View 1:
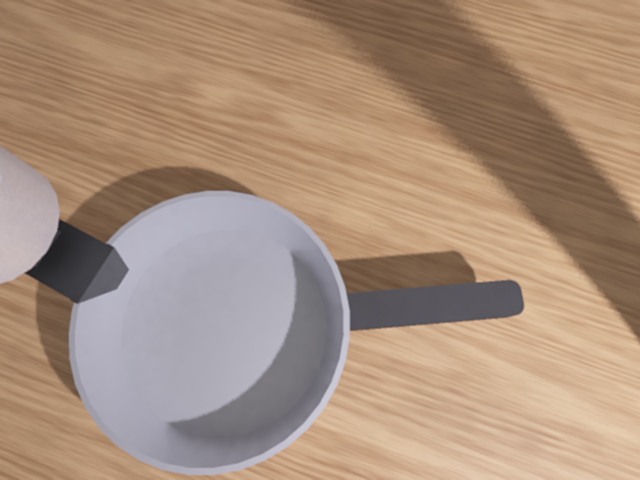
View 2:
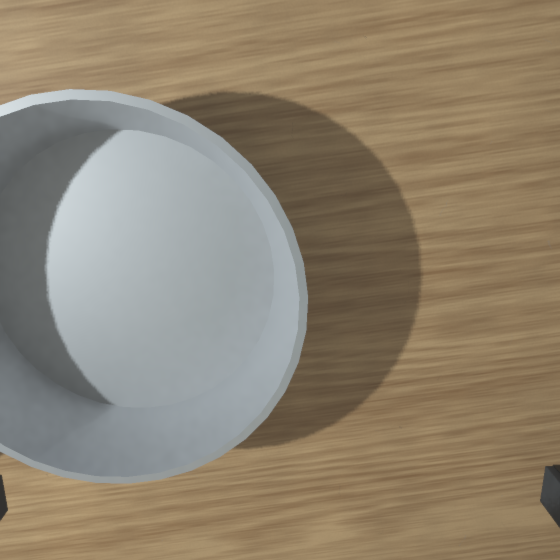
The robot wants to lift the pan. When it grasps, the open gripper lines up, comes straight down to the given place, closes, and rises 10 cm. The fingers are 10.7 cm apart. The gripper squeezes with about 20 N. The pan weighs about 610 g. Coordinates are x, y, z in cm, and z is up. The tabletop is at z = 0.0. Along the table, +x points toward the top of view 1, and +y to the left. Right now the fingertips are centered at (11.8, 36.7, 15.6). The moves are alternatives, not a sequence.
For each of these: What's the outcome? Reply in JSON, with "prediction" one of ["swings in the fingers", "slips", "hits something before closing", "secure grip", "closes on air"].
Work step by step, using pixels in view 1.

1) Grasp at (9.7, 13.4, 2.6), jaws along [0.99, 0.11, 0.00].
Open fingertips: (473, 225) and (507, 392)
Their height above the table: 2.6 cm
Way in: clear.
The fingers overlap it by 1.7 cm from their tips.
Width at the pads: 2.1 cm
Once gripped, the pads press on it head-on.
Weight: about 610 g
Center of mass: (230, 325), 16.7 cm horizontally from the middle of where it's gripped
That's more twist than the pads can resist.
Answer: {"prediction": "swings in the fingers"}

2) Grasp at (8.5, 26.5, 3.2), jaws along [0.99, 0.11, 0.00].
Open fingertips: (275, 240) and (291, 414)
Their height above the table: 3.2 cm
Way in: a finger hits the pan at (298, 426).
Answer: {"prediction": "hits something before closing"}
